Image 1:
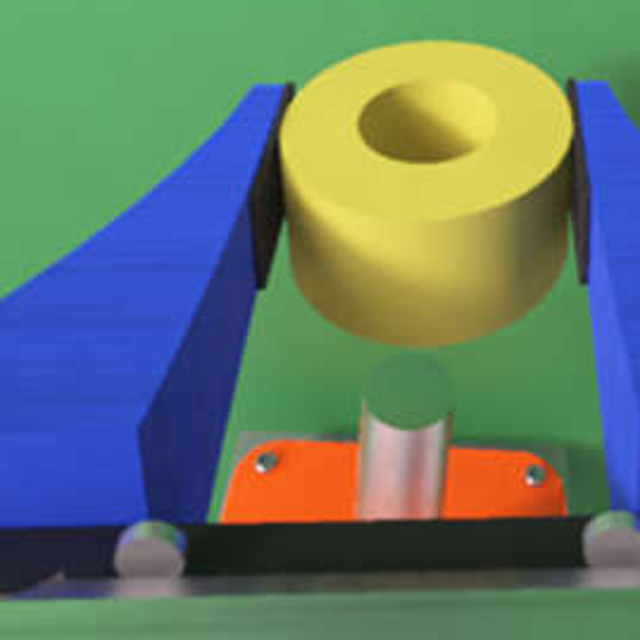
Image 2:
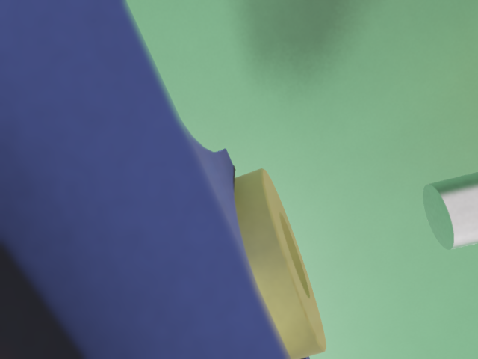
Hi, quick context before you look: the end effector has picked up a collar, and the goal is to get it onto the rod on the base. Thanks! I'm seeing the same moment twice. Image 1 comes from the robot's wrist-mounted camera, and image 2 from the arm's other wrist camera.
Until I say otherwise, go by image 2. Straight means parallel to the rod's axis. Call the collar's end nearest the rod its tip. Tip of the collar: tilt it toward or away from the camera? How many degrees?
Away, 2°
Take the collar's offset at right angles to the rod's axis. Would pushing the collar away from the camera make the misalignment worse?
No
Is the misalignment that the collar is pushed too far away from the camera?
No
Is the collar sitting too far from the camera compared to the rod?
No
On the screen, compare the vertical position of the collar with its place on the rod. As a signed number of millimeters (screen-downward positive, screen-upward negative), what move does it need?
-0.6 mm
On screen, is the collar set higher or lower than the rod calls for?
lower
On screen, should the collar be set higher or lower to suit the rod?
higher
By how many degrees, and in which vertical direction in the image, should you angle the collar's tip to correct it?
5° down
